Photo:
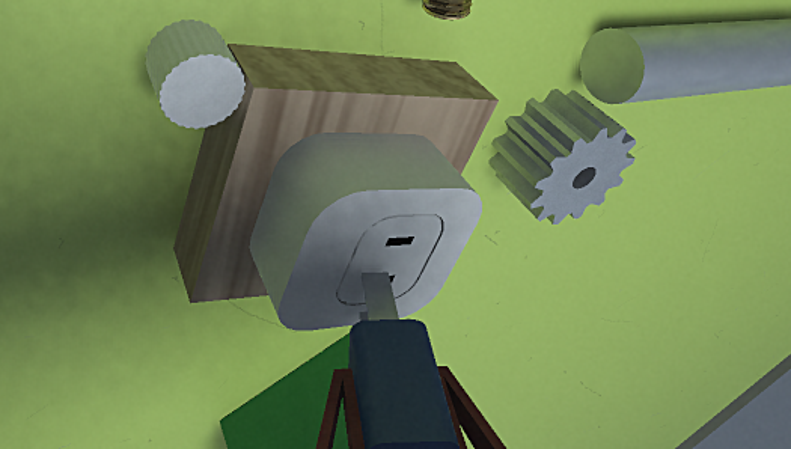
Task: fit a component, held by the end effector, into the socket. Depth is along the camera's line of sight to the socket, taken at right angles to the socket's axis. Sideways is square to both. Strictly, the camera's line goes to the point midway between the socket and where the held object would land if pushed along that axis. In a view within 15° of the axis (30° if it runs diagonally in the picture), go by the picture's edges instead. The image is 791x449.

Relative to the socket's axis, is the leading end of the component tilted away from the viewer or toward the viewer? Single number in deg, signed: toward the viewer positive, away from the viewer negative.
-14
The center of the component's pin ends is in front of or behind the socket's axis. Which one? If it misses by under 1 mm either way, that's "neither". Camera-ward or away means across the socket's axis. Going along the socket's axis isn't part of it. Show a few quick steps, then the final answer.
Leading end at (373, 293), socket at (390, 261)
Gap along the axis ≈ 1.8 mm
Pushed straight in, it lands at (369, 287)
Its miss has a component of 11.7 px away from the viewer
Scale that way ≈ 2.36 px/mm
Offset = 11.7 / 2.36 = 5.0 mm
So: behind
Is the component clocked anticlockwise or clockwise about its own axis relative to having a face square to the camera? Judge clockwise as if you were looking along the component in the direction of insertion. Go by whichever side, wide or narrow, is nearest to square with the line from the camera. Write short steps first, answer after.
Across its leading end, its midline runs from (360, 293) to (386, 293)
Square to the camera, that would run from (360, 295) to (386, 291)
So it's rolled about 11° clockwise
So: clockwise
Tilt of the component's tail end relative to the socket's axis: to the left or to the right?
left
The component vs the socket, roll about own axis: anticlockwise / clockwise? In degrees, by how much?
anticlockwise, 17 degrees
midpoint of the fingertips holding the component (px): (390, 376)
